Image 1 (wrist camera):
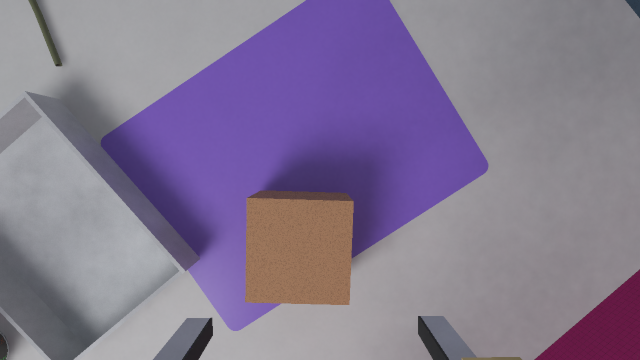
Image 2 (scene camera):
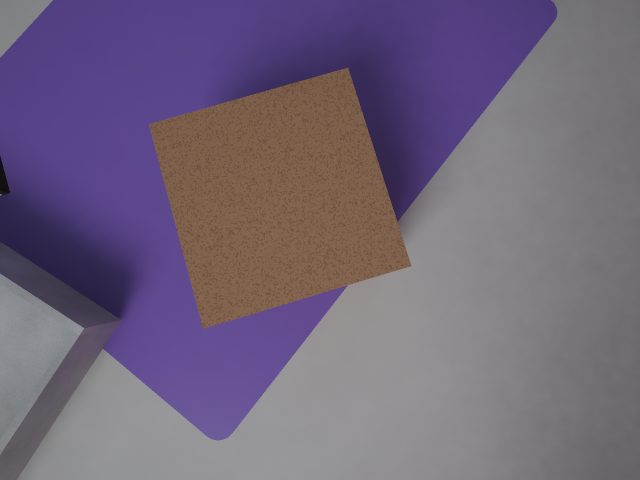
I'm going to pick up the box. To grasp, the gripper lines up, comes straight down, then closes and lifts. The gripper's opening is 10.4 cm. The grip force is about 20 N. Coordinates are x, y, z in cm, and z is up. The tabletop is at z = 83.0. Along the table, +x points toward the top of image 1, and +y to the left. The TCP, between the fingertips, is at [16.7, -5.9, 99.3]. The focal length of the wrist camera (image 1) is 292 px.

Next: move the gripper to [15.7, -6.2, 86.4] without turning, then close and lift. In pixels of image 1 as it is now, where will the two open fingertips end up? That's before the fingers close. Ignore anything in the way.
[264, 258] and [374, 257]

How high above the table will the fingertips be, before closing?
3.4 cm

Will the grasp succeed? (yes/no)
no

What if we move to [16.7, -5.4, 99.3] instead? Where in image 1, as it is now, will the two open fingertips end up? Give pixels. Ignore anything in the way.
[202, 326] and [407, 324]

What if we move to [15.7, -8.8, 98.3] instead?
[274, 332] and [463, 330]

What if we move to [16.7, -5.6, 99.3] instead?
[207, 326] and [412, 324]

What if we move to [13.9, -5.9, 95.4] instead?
[235, 333] and [396, 332]
